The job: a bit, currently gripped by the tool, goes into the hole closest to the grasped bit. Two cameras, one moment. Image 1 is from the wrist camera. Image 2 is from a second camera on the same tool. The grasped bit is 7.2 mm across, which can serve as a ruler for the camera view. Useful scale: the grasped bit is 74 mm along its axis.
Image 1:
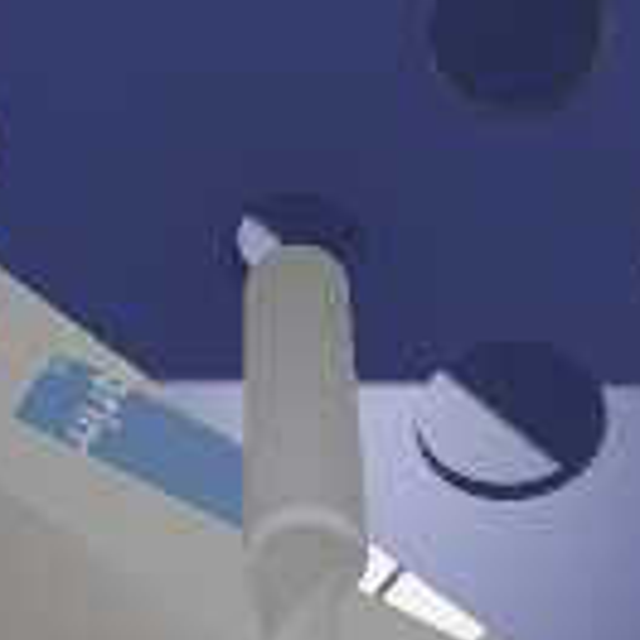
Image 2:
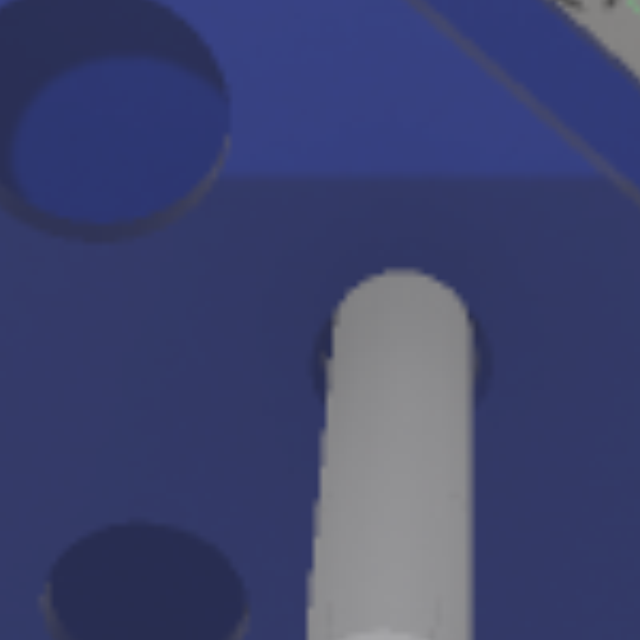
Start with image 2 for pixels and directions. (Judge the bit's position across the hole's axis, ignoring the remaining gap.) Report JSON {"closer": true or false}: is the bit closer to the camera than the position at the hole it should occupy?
{"closer": true}
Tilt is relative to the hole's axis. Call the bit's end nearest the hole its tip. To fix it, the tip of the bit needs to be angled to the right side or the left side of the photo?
It needs to be angled to the left side.
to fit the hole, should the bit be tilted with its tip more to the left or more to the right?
left
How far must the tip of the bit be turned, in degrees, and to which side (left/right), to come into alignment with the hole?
2 degrees, left
